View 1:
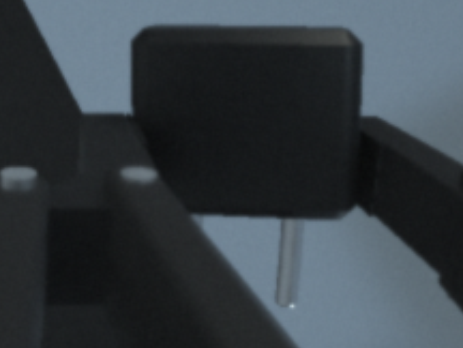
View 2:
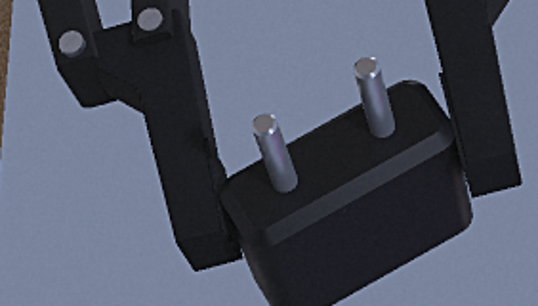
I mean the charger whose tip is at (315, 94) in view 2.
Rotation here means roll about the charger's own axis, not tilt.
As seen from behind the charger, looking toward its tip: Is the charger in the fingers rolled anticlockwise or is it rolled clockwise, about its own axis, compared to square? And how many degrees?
clockwise, 18 degrees

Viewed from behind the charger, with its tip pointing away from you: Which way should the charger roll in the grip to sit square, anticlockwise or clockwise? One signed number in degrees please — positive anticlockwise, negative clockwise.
+18

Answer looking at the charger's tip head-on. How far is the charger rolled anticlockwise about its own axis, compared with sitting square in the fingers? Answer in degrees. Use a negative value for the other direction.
+18

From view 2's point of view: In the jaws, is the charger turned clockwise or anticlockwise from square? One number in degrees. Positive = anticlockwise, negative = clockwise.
+18
